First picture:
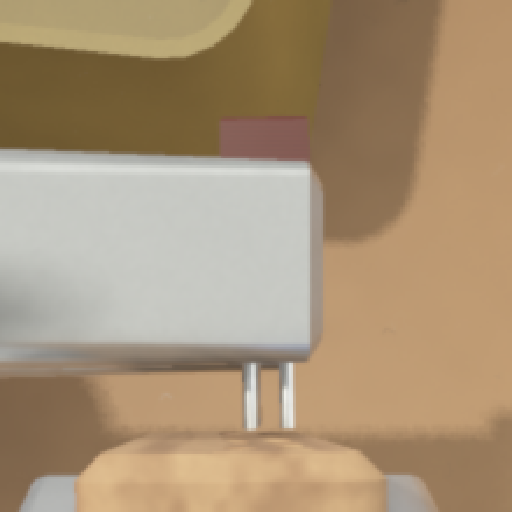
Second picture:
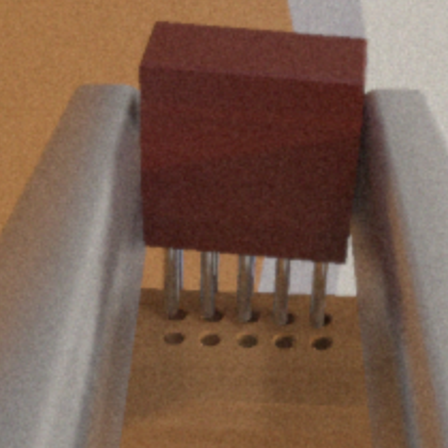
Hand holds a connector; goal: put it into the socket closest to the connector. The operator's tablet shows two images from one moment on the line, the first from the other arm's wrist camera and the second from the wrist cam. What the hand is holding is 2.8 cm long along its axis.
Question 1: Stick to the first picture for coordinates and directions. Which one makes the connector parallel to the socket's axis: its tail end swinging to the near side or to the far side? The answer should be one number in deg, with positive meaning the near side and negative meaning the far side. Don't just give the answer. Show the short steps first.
If it were straight, the connector would be seen about 89° from end-on
It's seen about 88° from end-on
Its tail end leans 89 - 88 = 1° to the near side, so its leading end points to the far side
=> -1
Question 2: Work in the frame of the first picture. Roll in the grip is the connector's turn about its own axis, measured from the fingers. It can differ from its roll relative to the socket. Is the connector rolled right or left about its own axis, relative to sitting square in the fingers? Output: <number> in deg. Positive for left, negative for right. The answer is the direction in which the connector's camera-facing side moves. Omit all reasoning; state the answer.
+5
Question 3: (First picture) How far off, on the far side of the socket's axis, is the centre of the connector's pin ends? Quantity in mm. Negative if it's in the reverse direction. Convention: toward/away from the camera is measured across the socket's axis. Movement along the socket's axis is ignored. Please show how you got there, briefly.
The first picture: leading end at (270, 425), socket at (248, 434)
The second picture: leading end at (244, 305), socket at (248, 327)
Let g be the gap along the axis, d the offset away from the first picture's camera, and s the offset to the right in the first picture
s ≈ 2.2 mm
In the first picture it looks 0.9 mm out along the axis: 1.0 g + 0.02 d = 0.9
In the second picture it looks -0.3 mm across the axis (right is positive): -1.0 d + 0.07 s = -0.3
Solving: g = 0.9 mm, d = 0.5 mm
=> +0.5
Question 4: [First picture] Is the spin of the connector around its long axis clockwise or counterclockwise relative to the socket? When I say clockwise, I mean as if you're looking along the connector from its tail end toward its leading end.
clockwise
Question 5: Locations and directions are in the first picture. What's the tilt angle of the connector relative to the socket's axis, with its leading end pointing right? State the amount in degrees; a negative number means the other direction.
0
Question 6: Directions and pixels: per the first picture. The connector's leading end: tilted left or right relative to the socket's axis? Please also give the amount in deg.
0 degrees
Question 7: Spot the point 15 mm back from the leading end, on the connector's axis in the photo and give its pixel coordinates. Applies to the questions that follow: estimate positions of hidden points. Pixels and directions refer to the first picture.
(268, 271)
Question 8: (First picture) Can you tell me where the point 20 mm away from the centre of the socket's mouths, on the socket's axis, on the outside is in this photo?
(246, 227)
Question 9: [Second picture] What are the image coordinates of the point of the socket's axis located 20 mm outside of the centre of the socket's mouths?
(250, 150)
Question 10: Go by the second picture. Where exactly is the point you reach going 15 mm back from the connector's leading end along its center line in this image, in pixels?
(250, 176)
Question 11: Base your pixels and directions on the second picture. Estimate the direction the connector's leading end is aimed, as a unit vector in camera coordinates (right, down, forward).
[-0.04, 0.82, 0.58]
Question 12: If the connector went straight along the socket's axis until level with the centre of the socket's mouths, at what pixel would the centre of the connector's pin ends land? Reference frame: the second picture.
(244, 312)
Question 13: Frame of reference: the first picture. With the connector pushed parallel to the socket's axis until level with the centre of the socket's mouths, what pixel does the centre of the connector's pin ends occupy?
(270, 434)
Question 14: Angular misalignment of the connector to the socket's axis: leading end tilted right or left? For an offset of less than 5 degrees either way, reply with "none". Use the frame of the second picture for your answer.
none
